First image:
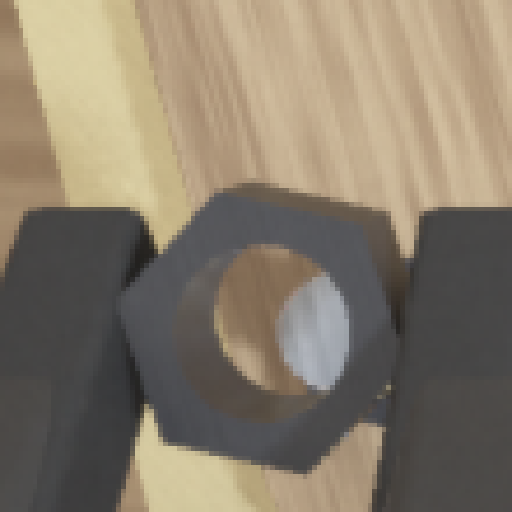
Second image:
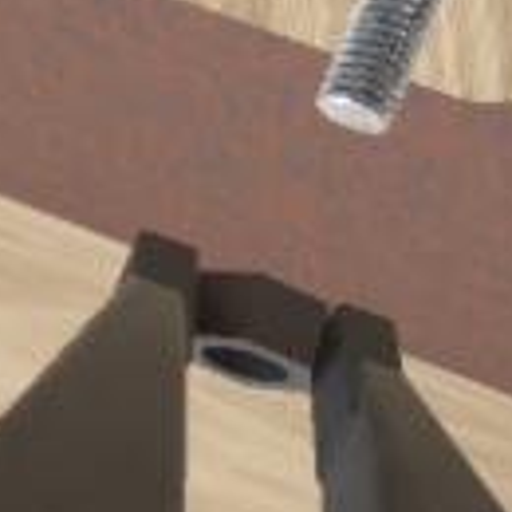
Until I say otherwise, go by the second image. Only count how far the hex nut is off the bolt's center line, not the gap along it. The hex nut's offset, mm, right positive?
-1.1 mm

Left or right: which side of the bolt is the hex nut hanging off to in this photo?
left

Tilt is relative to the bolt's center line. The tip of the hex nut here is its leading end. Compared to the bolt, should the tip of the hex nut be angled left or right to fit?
Right.

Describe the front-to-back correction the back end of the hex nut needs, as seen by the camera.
Leaning away from the camera
